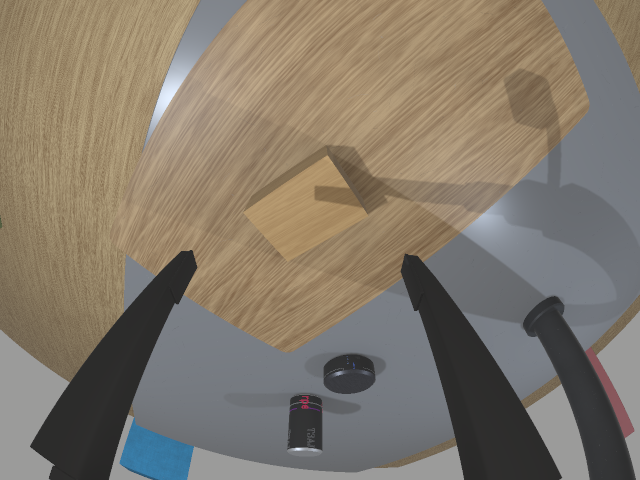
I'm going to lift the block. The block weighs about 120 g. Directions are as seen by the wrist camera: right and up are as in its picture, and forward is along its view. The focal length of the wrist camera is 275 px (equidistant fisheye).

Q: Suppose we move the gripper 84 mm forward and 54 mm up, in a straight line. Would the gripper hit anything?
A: No.

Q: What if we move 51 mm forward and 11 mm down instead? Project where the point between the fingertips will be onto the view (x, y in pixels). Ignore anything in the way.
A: [302, 271]

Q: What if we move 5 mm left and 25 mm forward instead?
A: [291, 258]

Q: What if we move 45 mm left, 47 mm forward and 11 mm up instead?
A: [237, 239]

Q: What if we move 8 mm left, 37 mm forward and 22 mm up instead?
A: [288, 221]
